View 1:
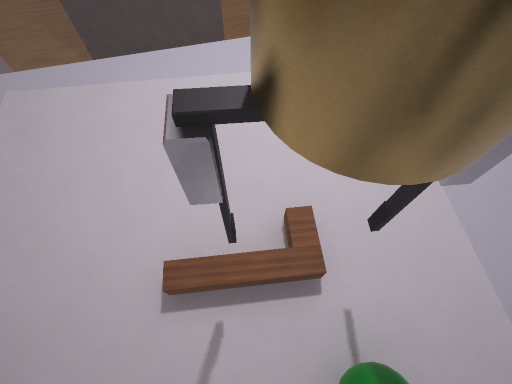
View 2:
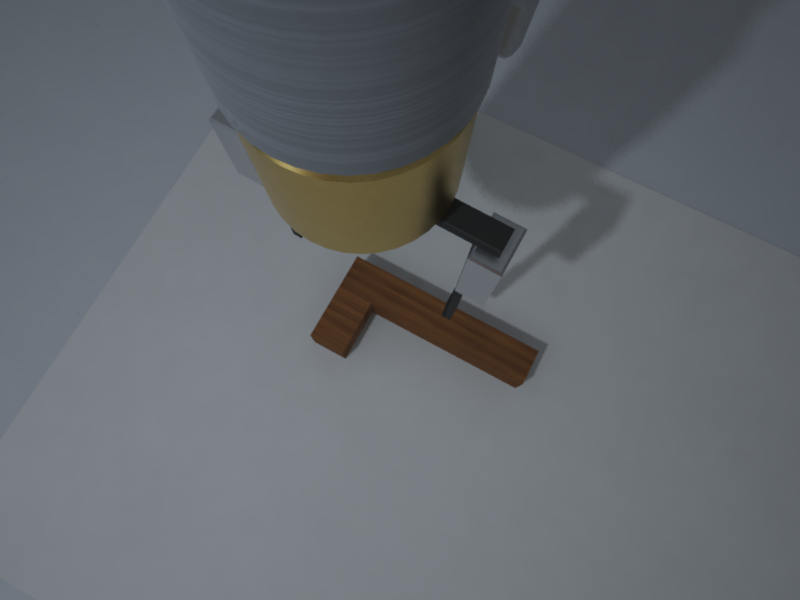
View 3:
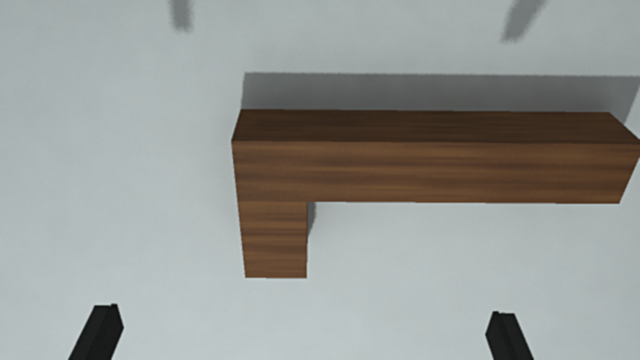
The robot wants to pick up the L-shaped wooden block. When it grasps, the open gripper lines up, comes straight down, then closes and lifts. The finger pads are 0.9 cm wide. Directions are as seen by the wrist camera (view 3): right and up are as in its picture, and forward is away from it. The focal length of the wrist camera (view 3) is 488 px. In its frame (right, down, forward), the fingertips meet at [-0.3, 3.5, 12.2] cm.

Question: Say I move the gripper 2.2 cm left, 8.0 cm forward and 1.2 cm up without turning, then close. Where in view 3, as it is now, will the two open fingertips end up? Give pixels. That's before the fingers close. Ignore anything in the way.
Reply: [145, 231] and [368, 237]

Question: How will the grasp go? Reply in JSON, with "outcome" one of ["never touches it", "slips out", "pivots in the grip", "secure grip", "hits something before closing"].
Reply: {"outcome": "secure grip"}
